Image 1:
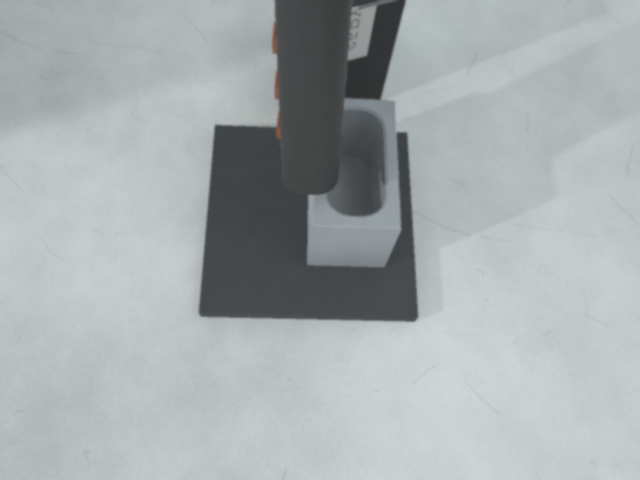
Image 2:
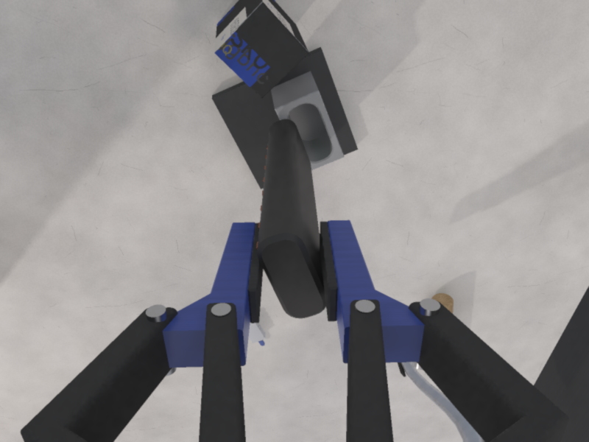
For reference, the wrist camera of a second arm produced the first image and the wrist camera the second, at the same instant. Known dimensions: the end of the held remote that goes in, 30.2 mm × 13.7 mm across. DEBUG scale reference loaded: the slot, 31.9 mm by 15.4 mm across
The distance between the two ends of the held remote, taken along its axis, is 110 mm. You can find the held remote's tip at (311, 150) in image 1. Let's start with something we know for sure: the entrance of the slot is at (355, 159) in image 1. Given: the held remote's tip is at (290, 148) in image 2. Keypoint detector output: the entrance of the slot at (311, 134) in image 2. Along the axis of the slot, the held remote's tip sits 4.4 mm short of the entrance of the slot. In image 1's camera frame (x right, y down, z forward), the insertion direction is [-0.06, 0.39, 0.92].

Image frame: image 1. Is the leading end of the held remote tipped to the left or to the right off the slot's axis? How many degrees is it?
right, 4°
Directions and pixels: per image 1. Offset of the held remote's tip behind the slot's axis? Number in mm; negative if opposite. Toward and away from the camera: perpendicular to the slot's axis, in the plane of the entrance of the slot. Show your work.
Image 1: leading end at (311, 150), slot at (355, 159)
Image 2: leading end at (290, 148), slot at (311, 134)
Let g be the gap along the axis, d the offset away from image 1's camera, and s the offset to the right in image 1
s ≈ -11.6 mm
In image 1 it looks -0.1 mm out along the axis: 0.52 g + 0.85 d + 0.06 s = -0.1
In image 2 it looks 3.1 mm out along the axis: 0.45 g - 0.89 d + 0.06 s = 3.1
Solving: g = 4.4 mm, d = -2.0 mm
=> -2.0
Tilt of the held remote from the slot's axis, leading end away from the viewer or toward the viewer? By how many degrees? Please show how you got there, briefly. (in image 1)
Leading end at (311, 150)
30 mm back along its center line: (313, 57)
If it were straight, that would be at (319, 74)
The difference has a component of 16.9 px away from the viewer
At about 3.84 px/mm, that's 16.9 / 3.84 = 4.4 mm
Its rear end leans asin(4.4 / 30) = 8° that way, so its leading end points toward the viewer
=> toward, 8°
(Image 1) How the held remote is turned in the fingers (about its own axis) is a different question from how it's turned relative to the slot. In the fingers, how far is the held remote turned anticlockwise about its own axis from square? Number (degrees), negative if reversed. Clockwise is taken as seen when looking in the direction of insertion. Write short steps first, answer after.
Across its leading end, its midline runs from (290, 149) to (333, 150)
Square in the fingers, that would run from (291, 143) to (331, 156)
So it's rolled about 20° anticlockwise
=> 20
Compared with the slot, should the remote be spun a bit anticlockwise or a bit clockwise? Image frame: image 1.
anticlockwise
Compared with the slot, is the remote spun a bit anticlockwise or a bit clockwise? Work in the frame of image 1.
clockwise
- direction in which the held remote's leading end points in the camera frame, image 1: [-0.02, 0.53, 0.85]
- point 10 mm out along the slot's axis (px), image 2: (314, 143)
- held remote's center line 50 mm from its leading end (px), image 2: (291, 191)
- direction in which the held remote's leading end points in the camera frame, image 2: [-0.02, -0.48, 0.88]
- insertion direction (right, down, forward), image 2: [-0.11, -0.58, 0.80]
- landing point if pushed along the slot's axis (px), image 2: (289, 144)
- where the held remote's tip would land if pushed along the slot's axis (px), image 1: (310, 159)
